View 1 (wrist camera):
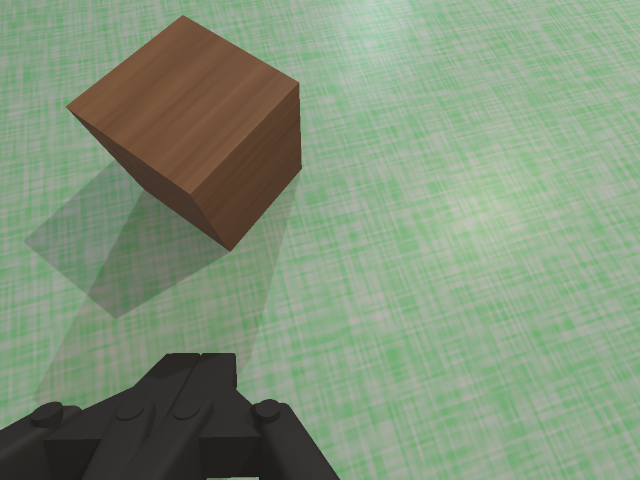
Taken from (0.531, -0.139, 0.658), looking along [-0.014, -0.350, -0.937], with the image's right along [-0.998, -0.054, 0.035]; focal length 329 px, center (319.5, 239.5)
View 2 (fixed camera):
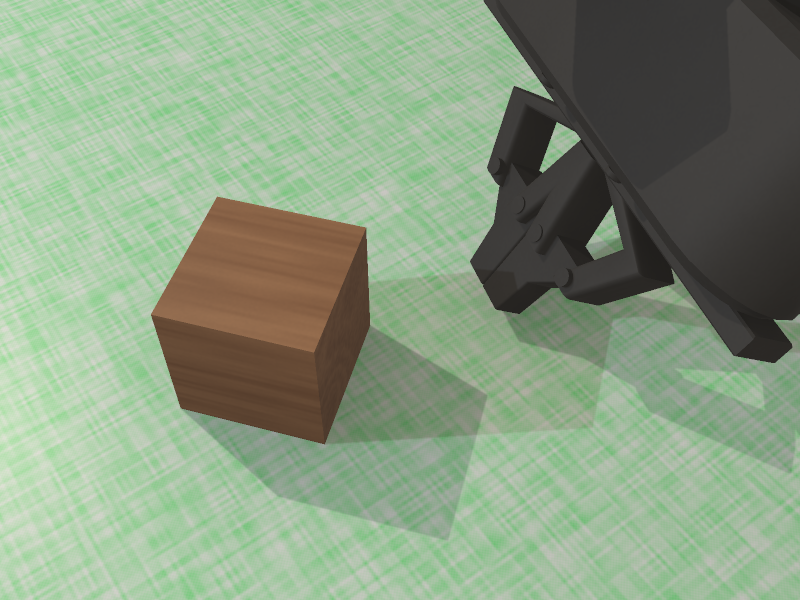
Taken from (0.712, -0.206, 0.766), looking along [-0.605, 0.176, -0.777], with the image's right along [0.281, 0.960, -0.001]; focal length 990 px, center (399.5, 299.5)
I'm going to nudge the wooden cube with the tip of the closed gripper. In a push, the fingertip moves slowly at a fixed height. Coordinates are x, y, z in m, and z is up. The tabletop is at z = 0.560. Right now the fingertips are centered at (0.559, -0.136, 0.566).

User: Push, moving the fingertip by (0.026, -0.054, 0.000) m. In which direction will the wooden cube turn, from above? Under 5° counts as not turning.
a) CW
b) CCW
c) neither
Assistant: a

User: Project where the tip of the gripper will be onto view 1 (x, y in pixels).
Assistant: (150, 180)
